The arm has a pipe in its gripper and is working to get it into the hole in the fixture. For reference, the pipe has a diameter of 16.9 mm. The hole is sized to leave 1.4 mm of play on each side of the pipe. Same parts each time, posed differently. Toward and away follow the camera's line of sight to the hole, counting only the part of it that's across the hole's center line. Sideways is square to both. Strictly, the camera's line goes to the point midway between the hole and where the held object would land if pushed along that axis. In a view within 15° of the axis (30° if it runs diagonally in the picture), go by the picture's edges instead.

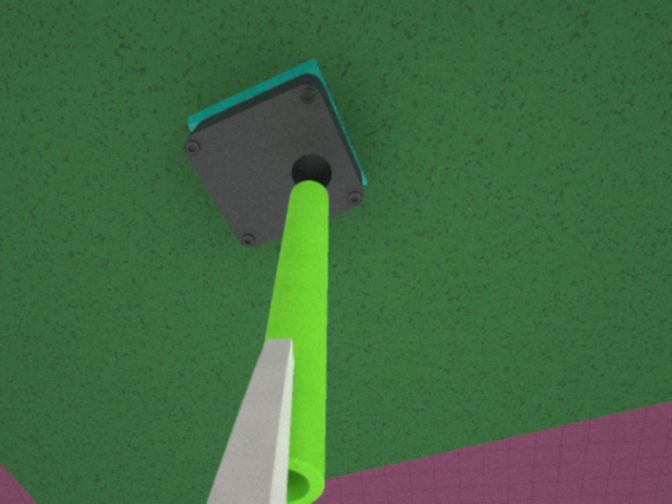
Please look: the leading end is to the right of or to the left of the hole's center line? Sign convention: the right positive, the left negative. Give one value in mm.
0.0
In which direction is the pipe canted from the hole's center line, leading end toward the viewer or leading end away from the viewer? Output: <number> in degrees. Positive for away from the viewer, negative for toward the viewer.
0
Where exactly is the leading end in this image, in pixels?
(309, 198)
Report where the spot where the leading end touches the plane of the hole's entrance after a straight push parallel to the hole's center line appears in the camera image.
(311, 173)
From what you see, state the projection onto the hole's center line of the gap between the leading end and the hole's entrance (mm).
29.1

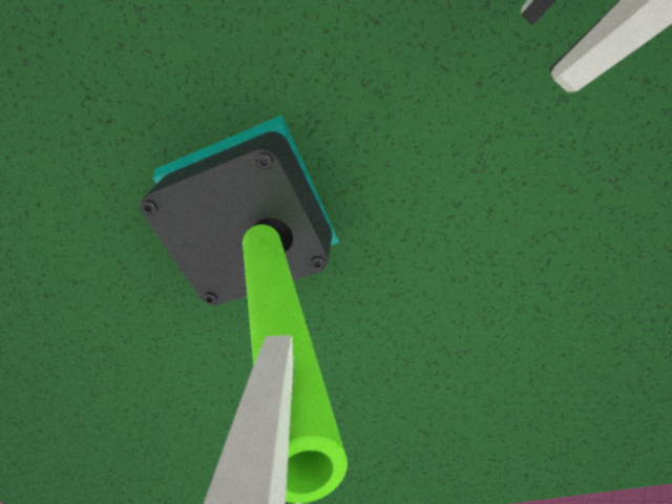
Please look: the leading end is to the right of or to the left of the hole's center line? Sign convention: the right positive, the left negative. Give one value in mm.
-3.5
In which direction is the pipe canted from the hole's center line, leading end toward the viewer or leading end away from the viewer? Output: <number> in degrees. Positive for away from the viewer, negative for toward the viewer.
16
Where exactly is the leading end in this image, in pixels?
(261, 242)
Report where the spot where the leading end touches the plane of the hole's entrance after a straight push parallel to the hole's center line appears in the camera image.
(264, 234)
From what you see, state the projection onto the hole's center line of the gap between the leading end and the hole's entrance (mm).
7.2

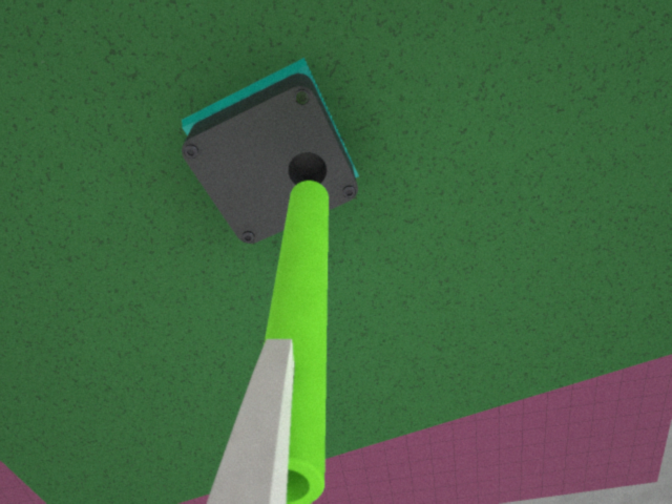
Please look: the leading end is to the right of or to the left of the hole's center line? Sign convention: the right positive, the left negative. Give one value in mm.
-0.2
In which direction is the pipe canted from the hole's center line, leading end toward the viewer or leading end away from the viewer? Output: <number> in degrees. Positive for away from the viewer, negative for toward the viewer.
2
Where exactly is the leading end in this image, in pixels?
(309, 198)
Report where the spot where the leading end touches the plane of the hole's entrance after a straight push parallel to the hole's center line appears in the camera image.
(306, 163)
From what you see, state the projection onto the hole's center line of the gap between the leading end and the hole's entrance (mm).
39.1

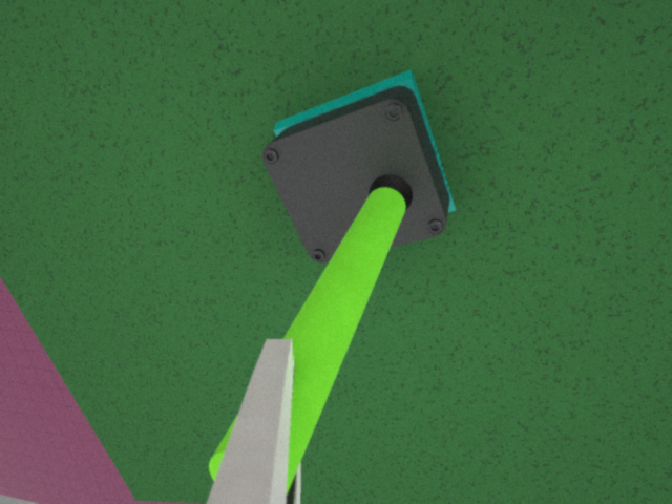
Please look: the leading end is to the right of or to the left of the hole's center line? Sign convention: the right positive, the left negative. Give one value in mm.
-0.1
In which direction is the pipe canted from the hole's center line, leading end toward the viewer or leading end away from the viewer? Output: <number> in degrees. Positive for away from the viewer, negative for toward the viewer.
0
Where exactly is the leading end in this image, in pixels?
(386, 205)
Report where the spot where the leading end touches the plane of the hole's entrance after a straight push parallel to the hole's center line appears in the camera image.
(390, 195)
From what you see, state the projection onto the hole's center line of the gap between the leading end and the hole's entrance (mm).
11.3

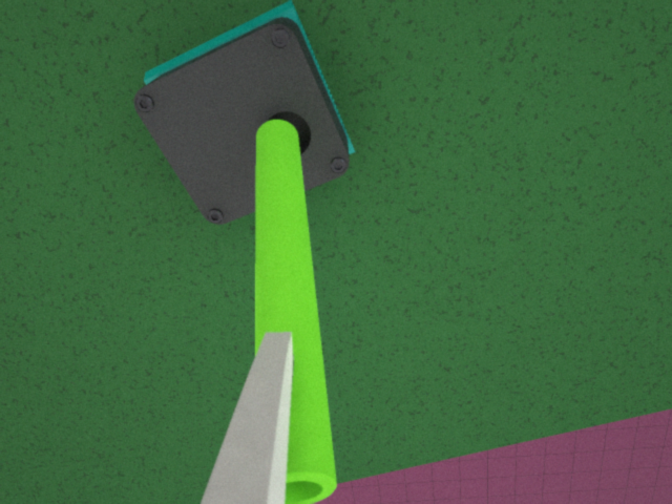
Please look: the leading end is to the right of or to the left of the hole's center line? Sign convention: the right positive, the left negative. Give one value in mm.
-3.5
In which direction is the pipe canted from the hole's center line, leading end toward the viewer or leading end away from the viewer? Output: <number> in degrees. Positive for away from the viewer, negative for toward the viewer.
-11
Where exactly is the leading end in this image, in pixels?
(277, 138)
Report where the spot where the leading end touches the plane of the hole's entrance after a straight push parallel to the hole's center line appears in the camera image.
(278, 133)
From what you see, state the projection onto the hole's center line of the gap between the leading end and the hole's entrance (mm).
6.4

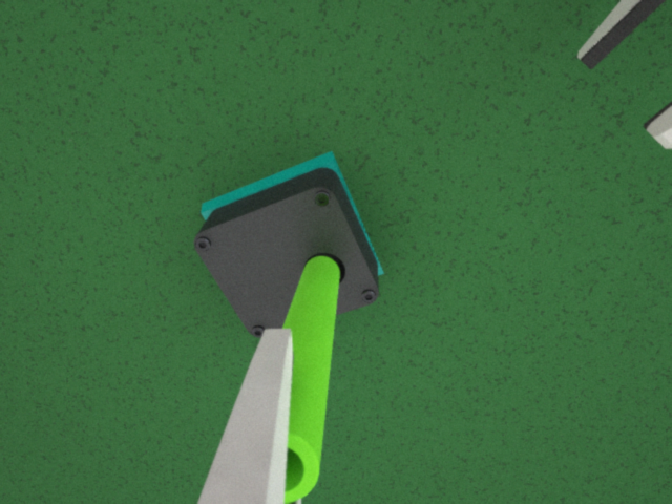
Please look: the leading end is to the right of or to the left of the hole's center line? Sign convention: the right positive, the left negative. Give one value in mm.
-1.2
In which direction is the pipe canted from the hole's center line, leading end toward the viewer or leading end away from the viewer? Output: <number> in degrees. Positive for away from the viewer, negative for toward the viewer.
16
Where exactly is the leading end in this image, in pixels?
(321, 273)
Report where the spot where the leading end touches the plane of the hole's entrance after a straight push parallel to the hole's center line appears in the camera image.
(322, 271)
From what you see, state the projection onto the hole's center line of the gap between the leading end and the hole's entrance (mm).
2.4

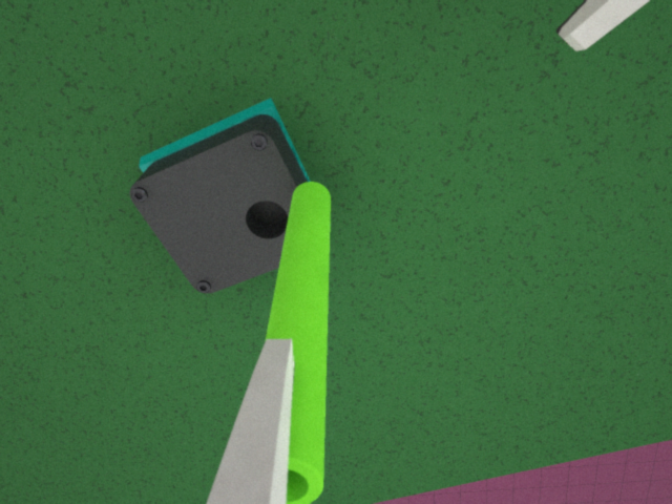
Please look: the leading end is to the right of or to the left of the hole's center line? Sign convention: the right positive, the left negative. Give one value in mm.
18.0
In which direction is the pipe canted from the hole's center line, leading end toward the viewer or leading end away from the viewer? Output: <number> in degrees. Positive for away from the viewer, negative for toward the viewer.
0
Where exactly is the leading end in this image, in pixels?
(311, 199)
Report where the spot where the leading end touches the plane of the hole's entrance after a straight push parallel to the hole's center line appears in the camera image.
(312, 193)
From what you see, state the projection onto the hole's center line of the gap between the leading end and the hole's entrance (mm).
6.4

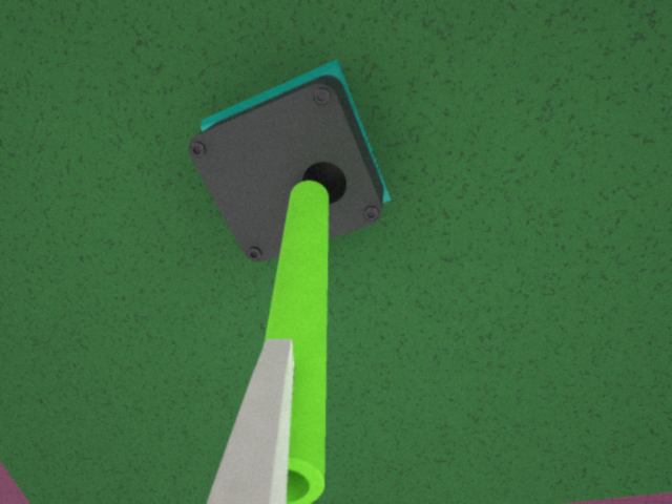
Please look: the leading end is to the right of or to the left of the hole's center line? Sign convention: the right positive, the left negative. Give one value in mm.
-3.3
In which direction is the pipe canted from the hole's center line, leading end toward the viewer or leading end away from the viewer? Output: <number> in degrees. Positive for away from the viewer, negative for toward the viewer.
0
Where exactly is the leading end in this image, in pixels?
(309, 198)
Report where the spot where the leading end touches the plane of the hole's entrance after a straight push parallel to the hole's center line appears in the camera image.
(311, 194)
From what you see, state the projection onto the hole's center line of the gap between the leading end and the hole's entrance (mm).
5.3
